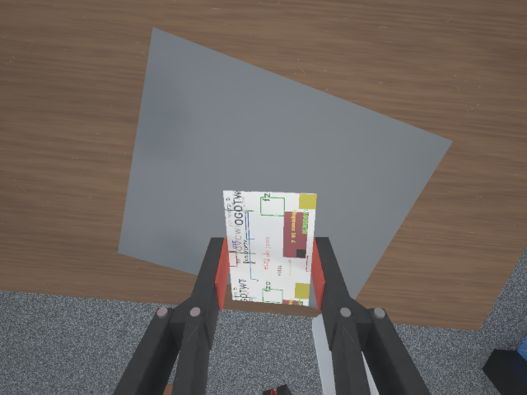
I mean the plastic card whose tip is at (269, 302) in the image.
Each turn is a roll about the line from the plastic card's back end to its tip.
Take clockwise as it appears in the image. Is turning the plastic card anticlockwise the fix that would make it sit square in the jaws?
yes
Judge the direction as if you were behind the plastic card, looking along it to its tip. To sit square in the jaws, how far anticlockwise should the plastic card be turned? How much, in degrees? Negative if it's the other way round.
+6
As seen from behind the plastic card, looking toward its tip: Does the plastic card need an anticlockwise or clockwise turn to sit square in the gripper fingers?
anticlockwise
